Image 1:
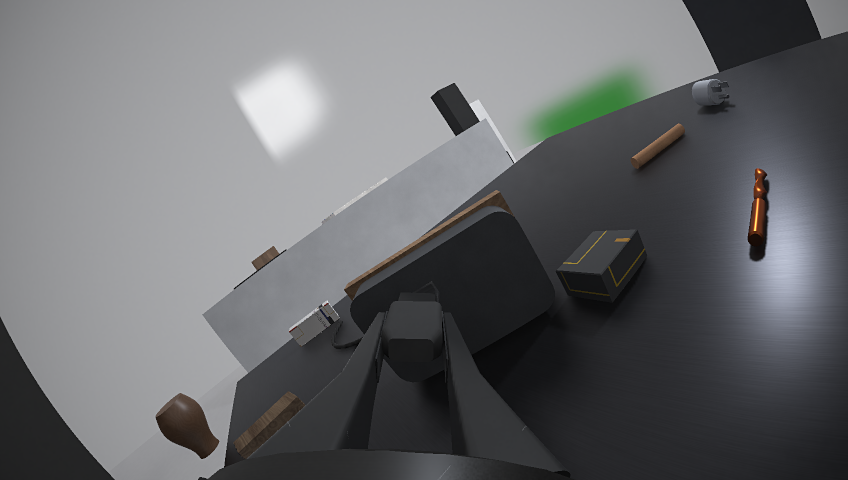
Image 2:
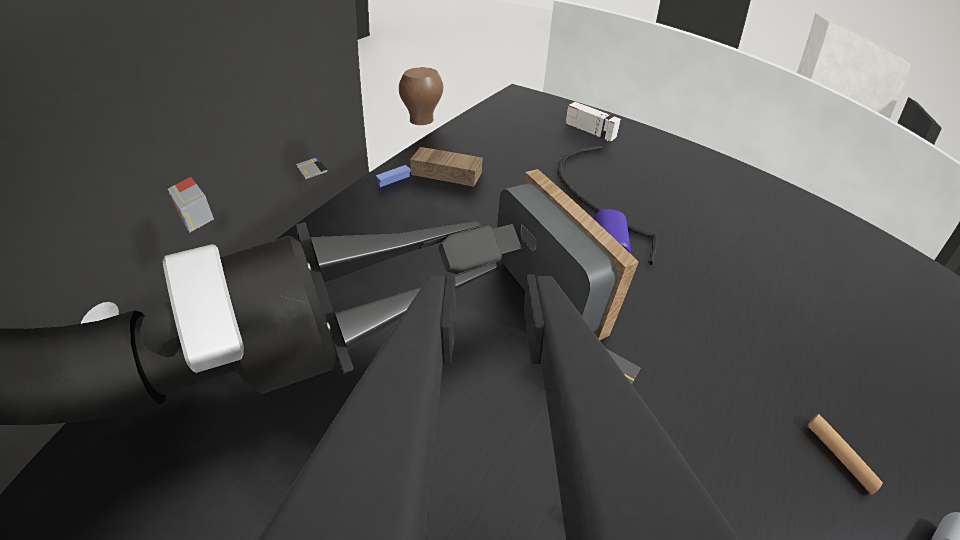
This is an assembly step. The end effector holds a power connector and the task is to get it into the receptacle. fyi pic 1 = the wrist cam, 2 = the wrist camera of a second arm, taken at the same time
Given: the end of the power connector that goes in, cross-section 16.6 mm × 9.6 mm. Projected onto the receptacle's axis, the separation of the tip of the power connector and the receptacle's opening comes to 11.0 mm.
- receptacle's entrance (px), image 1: (422, 299)
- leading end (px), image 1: (417, 301)
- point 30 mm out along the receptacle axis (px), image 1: (422, 325)
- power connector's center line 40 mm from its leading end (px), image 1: (412, 339)
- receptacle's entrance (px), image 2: (528, 238)
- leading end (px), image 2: (514, 238)
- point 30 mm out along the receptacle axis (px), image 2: (487, 251)
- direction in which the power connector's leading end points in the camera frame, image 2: [0.88, -0.26, 0.40]
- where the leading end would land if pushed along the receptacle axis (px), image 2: (529, 233)
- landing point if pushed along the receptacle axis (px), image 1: (418, 293)
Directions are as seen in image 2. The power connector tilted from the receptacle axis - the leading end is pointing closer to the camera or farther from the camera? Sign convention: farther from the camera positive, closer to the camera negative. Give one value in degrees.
1.7
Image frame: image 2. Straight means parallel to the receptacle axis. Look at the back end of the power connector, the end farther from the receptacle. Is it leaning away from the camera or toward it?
Toward it
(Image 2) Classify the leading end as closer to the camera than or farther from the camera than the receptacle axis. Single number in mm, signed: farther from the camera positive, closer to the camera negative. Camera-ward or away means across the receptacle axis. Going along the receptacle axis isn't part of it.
-3
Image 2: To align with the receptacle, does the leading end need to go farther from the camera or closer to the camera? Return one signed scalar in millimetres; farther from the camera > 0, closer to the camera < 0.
3
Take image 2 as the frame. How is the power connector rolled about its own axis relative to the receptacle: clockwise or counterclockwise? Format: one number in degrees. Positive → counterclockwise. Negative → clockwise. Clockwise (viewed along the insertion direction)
-32.8
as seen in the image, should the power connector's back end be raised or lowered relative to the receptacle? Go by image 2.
it should be lowered.
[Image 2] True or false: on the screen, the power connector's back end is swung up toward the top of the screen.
True
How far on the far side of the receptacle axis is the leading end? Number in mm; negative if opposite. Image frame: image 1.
-3
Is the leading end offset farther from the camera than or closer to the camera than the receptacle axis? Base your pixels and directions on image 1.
closer
